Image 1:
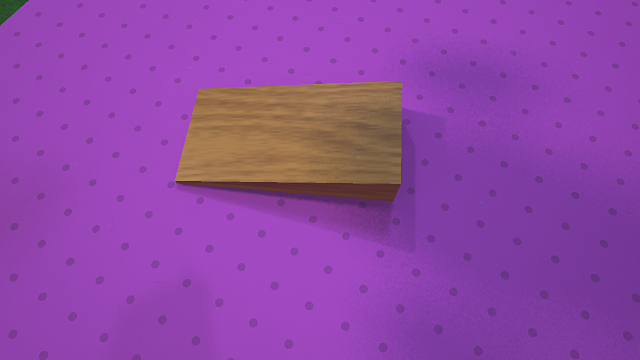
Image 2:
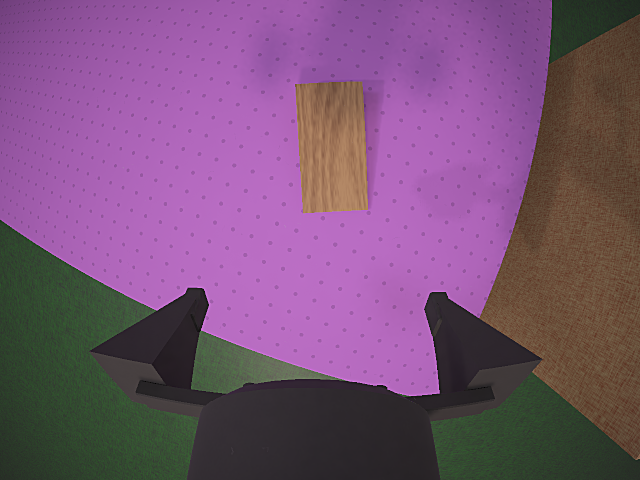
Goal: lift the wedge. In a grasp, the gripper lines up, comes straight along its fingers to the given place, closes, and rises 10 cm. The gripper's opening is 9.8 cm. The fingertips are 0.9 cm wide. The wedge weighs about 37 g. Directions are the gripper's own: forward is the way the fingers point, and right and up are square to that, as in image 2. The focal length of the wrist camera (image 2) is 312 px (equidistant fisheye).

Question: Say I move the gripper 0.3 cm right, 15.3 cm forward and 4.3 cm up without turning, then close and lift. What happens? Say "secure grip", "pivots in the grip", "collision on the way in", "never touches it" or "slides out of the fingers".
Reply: secure grip
